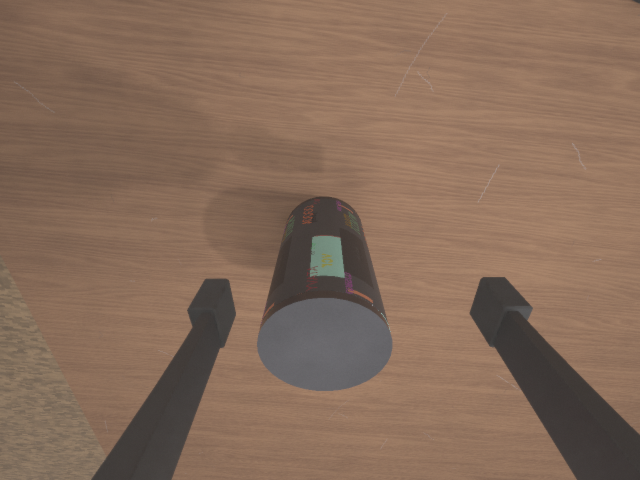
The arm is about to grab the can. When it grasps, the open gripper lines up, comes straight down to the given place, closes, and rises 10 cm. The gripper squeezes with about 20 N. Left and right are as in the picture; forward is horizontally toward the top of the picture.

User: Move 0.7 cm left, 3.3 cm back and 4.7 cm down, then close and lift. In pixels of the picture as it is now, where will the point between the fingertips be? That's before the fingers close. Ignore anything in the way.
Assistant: (329, 286)

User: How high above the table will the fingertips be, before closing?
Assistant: 9.2 cm

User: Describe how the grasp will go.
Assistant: It's held firmly, and lifts cleanly.

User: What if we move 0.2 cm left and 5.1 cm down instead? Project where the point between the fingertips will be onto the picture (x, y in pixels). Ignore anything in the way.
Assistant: (339, 230)

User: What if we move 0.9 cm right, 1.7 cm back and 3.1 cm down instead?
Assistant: (363, 281)

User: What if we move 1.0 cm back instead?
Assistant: (351, 318)

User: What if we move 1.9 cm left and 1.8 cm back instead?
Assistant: (301, 333)

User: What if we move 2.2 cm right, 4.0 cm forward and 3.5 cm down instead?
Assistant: (406, 157)

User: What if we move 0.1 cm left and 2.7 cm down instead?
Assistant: (344, 254)

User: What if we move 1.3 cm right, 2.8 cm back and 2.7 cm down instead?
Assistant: (370, 304)
